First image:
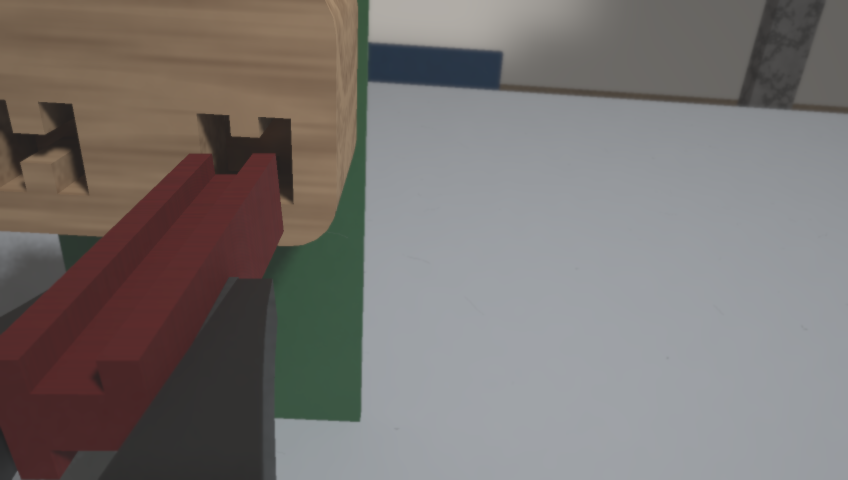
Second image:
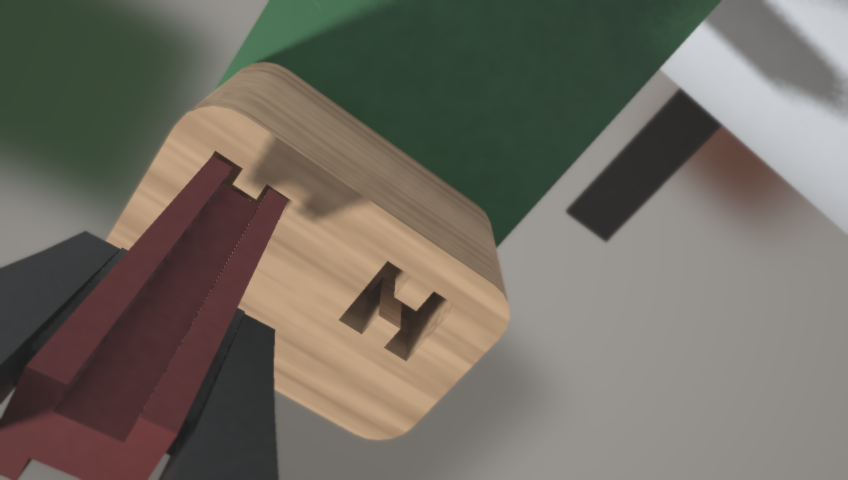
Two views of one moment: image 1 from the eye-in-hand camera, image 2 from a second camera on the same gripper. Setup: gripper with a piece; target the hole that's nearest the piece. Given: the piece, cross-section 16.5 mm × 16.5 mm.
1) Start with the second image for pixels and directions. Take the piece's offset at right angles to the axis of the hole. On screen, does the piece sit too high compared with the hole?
Yes

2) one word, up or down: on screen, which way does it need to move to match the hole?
down

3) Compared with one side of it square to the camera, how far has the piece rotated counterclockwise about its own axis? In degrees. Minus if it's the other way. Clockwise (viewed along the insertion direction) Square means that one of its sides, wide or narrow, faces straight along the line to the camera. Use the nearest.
2

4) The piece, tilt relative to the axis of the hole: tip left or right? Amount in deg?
0°

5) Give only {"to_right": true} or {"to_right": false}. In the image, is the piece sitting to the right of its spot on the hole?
{"to_right": true}

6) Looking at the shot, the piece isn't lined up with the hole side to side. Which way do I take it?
Left

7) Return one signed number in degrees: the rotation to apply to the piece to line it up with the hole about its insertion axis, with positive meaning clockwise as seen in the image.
3
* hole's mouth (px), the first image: (246, 160)
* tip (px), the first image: (238, 193)
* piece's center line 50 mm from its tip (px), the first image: (133, 342)
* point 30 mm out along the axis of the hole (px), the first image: (201, 221)
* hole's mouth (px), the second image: (232, 209)
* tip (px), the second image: (232, 210)
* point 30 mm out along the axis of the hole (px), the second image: (185, 279)
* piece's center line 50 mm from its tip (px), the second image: (130, 366)
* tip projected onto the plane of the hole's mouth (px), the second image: (242, 195)
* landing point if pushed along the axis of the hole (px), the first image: (247, 179)

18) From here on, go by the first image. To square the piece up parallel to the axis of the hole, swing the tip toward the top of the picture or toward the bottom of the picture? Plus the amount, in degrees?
0°
